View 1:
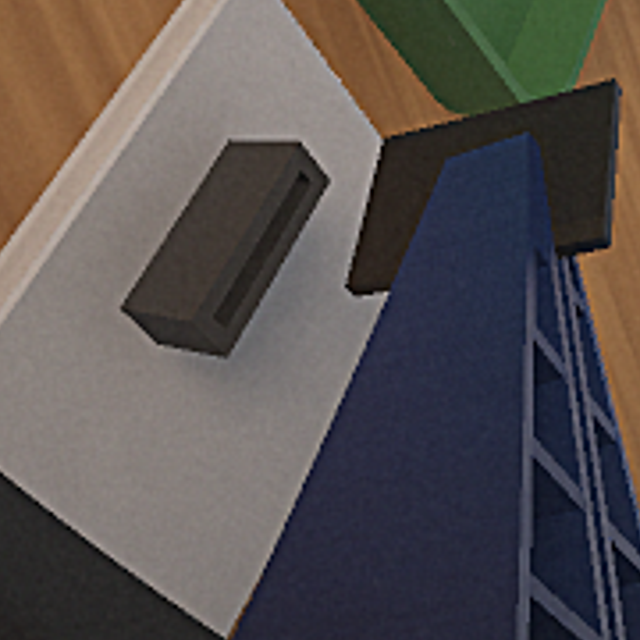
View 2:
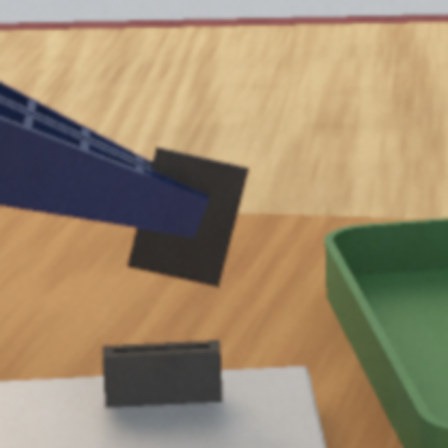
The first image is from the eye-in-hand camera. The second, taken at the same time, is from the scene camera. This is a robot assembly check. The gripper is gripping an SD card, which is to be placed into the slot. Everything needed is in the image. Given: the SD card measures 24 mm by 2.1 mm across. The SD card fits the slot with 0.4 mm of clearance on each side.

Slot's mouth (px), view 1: (264, 247)
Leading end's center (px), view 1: (368, 214)
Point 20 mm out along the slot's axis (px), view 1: (383, 258)
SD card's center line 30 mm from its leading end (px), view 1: (597, 162)
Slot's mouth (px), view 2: (161, 348)
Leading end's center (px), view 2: (172, 276)
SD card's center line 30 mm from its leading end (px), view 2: (200, 165)
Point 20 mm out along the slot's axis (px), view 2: (157, 273)
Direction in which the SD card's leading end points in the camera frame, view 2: [-0.23, 0.93, 0.27]
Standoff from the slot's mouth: 18 mm
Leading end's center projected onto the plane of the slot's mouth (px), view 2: (176, 342)
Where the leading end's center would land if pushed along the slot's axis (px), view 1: (263, 207)
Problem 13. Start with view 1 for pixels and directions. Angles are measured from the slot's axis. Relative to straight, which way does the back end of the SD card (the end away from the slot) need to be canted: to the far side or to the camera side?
Camera side
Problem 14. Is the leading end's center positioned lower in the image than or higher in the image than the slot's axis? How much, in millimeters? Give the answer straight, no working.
Higher, 5 mm
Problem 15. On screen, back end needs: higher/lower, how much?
Lower, 13°
